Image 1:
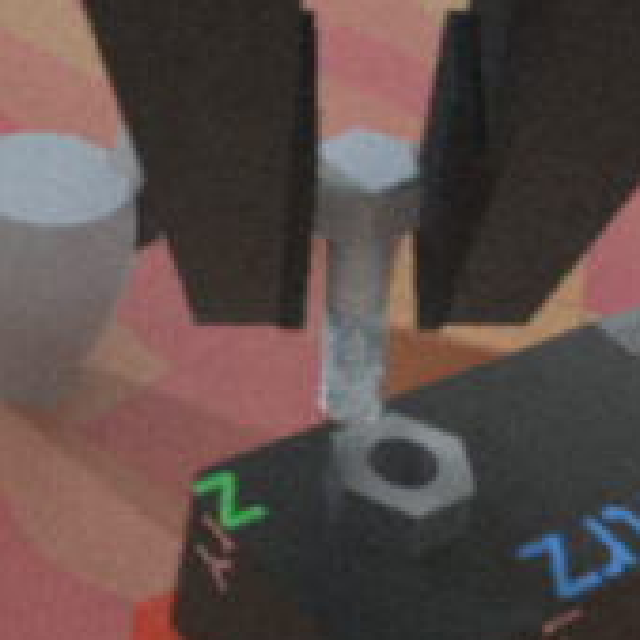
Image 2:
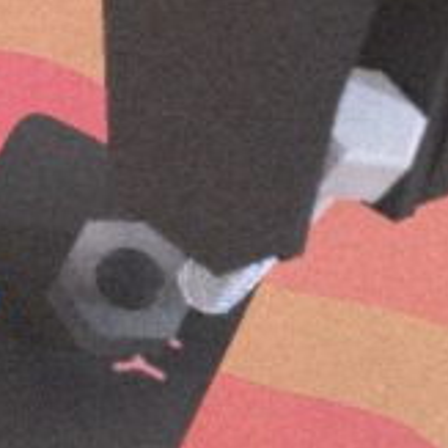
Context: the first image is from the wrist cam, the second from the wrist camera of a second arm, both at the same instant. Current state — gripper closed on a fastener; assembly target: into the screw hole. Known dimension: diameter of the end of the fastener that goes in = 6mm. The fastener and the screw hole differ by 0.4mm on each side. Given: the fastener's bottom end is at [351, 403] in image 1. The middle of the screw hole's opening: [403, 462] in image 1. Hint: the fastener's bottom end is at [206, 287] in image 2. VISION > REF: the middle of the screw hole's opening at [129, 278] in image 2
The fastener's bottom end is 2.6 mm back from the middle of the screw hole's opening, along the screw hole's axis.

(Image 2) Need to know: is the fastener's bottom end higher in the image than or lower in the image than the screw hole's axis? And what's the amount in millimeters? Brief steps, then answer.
Leading end at [206, 287], screw hole at [129, 278]
Gap along the axis ≈ 2.6 mm
Pushed straight in, it lands at [197, 298]
Its miss has a component of 20.3 px down in the image
Scale that way ≈ 9.46 px/mm
Offset = 20.3 / 9.46 = 2.1 mm
=> Lower, 2.1 mm

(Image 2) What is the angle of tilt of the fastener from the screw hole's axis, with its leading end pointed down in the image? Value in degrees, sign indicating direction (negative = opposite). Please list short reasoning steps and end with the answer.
Leading end at [206, 287]
20 mm back along its center line: [313, 168]
If it were straight, that would be at [292, 189]
The difference has a component of 23.8 px up in the image
At about 11.05 px/mm, that's 23.8 / 11.05 = 2.2 mm
Its upper end leans asin(2.2 / 20) = 6° that way, so its leading end points down in the image
=> 6

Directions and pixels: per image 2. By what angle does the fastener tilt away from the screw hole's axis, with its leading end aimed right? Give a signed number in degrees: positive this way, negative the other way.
-6
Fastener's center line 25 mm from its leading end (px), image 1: [363, 186]
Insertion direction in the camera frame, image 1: [-0.14, 0.82, 0.56]
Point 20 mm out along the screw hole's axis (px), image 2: [198, 181]
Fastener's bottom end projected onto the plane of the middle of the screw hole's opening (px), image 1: [346, 424]

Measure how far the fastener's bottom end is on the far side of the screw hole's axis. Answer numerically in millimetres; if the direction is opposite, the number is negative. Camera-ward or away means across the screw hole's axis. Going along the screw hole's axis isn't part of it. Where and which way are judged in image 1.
3.2

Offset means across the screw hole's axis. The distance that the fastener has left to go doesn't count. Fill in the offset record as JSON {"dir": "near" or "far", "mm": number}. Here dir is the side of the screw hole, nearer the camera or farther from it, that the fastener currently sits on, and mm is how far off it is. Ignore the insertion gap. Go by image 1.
{"dir": "far", "mm": 3.2}

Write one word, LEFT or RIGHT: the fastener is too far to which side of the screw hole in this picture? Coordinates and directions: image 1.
LEFT
